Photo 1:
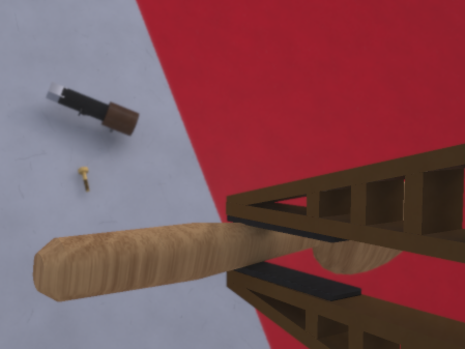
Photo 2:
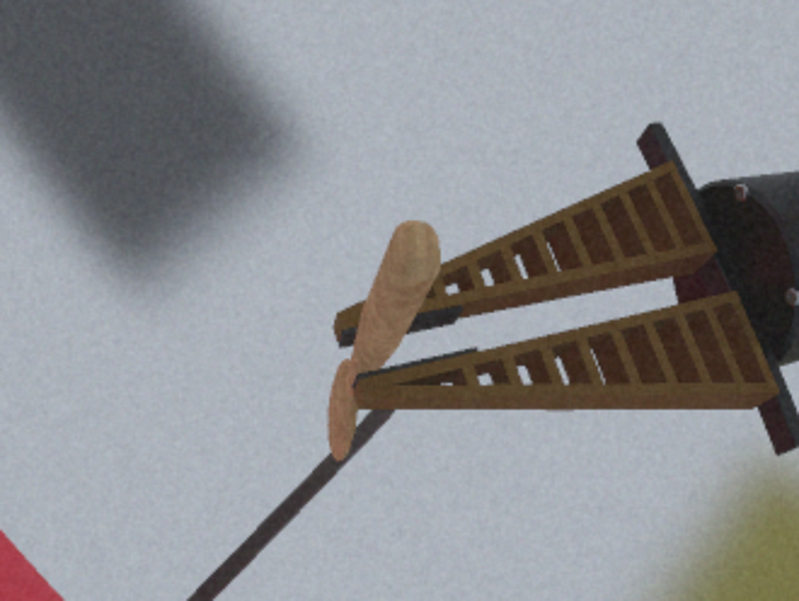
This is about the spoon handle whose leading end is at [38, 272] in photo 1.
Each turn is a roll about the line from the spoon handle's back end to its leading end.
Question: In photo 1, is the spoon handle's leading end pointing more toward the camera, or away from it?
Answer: toward

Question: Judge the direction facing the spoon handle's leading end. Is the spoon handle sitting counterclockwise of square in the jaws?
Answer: no

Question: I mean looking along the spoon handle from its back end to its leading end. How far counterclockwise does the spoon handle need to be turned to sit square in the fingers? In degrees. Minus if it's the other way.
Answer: -15

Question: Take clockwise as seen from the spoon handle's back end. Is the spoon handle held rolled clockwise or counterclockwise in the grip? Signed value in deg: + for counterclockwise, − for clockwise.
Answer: 15

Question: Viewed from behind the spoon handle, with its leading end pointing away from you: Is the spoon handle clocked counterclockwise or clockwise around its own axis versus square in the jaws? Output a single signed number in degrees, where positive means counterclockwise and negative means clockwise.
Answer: 15
